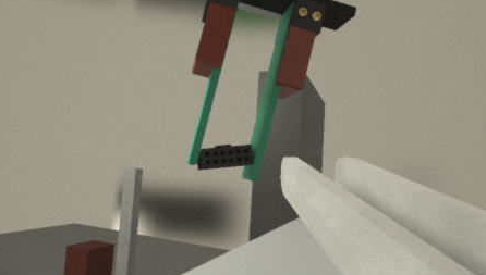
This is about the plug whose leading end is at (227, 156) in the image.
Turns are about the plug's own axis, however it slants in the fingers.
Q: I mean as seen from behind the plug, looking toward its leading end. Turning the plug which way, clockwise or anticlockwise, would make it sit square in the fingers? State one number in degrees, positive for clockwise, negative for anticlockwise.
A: -20.0
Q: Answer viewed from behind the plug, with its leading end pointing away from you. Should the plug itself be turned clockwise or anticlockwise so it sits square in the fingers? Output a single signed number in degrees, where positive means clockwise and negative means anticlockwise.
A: -20.0
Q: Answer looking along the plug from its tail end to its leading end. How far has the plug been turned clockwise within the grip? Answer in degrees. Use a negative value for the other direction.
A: 20.0
